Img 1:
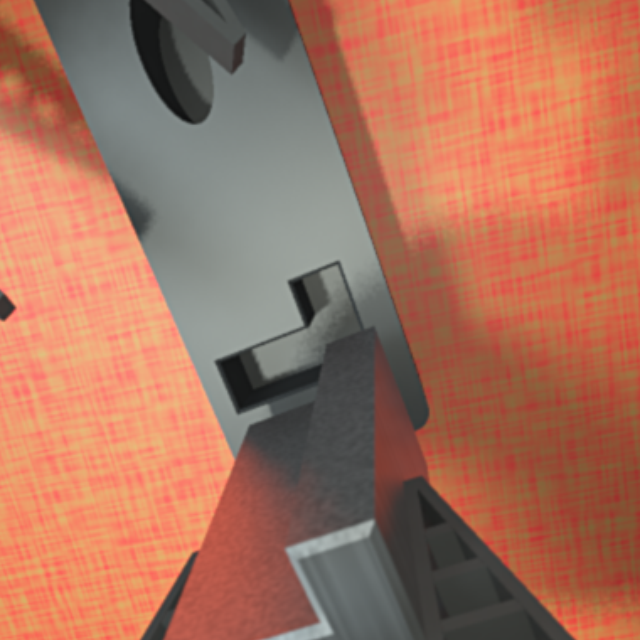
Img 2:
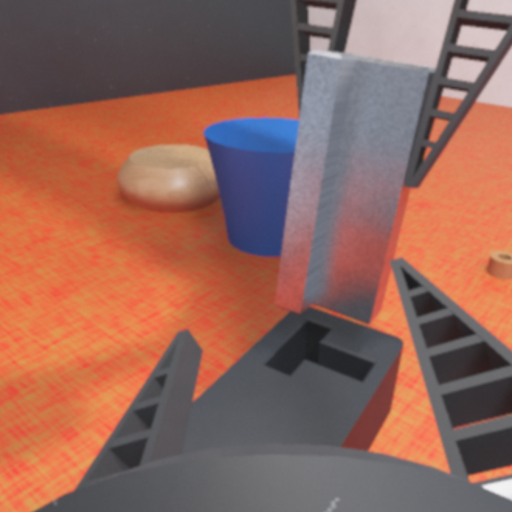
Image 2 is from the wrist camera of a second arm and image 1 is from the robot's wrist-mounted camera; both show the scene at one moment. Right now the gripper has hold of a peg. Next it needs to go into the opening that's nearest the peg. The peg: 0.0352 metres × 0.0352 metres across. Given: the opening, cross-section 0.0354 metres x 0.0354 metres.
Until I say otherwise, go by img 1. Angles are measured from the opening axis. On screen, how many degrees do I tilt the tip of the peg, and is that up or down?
6°, down
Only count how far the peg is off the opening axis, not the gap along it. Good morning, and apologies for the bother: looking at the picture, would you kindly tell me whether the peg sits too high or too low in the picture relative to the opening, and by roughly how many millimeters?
Too low, by 11.2 mm
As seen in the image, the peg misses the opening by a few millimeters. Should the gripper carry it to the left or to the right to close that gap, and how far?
To the left, 9.2 mm
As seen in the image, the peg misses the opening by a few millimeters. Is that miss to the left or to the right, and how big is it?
To the right, 9.2 mm
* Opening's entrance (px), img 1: x=295, y=362
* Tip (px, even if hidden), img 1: x=329, y=421
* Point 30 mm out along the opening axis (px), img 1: x=281, y=388
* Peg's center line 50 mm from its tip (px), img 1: x=315, y=525
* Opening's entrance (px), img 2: x=326, y=354
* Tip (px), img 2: x=334, y=304
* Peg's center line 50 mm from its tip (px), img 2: x=357, y=183
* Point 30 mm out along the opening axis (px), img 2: x=332, y=288
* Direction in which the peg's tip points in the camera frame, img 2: [-0.13, 0.89, 0.43]
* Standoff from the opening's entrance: 13.8 mm
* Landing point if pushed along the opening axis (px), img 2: x=331, y=332
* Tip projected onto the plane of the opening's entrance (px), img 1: x=332, y=407
